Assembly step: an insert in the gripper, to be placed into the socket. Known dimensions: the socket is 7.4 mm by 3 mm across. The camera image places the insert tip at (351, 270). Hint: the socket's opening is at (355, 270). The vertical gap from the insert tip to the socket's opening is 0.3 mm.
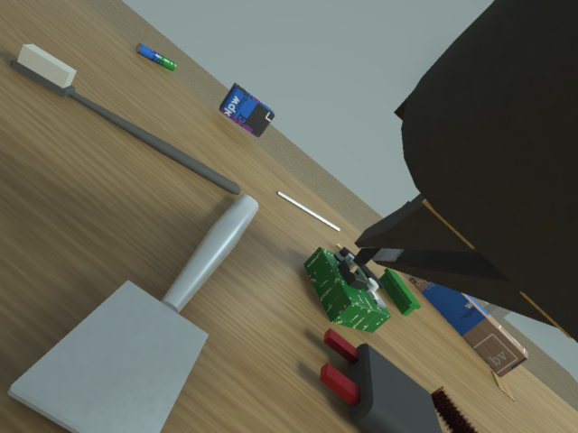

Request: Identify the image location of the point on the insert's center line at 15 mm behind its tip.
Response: (368, 250)
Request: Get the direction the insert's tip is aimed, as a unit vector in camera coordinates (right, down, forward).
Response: [-0.57, 0.76, 0.31]
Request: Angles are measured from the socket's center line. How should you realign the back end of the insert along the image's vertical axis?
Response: Tilt it down
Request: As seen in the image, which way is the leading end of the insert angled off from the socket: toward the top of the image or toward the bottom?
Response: bottom
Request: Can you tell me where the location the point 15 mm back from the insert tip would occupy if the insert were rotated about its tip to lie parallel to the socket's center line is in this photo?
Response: (370, 251)
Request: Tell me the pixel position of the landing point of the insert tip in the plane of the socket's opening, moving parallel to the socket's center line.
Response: (351, 270)
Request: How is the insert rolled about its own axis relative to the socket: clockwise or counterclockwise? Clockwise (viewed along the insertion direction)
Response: clockwise
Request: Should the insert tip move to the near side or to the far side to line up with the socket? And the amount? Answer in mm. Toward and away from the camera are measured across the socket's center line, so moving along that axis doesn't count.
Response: far side, 5.8 mm
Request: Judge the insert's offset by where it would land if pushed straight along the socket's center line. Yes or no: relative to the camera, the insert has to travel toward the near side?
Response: No
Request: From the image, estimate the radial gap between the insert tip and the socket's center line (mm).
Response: 6.1 mm
